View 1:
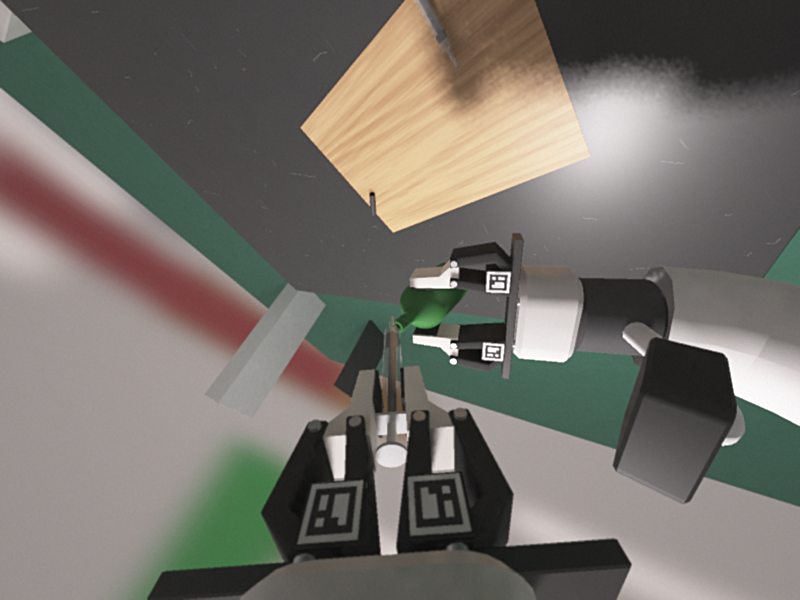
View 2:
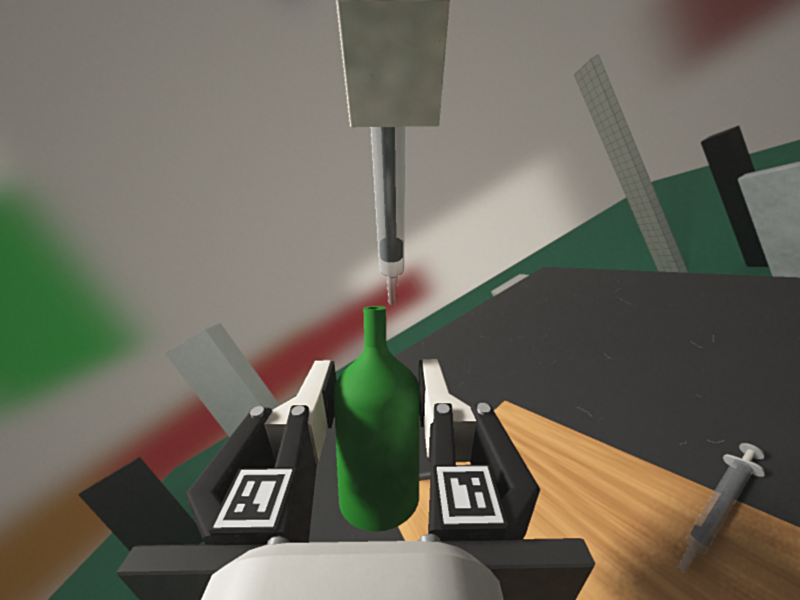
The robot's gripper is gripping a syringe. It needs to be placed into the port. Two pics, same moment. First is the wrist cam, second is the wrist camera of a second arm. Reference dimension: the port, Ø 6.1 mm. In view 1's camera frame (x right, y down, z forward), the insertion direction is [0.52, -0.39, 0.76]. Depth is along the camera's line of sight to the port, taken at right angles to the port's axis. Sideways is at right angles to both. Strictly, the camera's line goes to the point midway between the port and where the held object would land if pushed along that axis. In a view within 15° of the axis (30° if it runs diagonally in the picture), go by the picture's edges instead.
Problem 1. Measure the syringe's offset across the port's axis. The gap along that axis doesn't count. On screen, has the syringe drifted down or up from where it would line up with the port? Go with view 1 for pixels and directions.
Up
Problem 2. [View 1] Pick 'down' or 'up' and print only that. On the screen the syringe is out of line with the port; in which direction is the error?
up
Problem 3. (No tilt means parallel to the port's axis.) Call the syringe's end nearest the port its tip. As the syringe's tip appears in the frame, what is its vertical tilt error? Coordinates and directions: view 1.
Tip tilted up
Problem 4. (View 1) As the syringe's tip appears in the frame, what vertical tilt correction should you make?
Tip tilted down
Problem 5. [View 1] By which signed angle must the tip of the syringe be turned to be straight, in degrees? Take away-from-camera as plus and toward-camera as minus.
-24.9°
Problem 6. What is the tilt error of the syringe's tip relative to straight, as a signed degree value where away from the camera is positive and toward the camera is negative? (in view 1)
+24.9°
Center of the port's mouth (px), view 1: (397,327)
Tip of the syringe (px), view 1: (392,318)
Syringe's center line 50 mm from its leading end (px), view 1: (392,360)
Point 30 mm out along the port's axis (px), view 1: (372,348)
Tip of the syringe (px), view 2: (392,302)
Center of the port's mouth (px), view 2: (374,308)
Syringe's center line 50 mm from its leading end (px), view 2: (389,195)
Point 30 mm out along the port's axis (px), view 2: (373,240)
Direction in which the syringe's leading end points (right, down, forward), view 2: [0.00, 0.74, 0.67]
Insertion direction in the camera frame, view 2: [0.01, 0.99, 0.16]
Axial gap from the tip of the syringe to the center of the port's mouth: 0.002 m
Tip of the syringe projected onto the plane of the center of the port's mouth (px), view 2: (392,307)
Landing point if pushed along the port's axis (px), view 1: (394,317)
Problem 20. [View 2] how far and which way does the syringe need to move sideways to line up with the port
8 mm left
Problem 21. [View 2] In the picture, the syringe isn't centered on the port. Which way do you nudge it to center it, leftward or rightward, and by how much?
Leftward, 8 mm
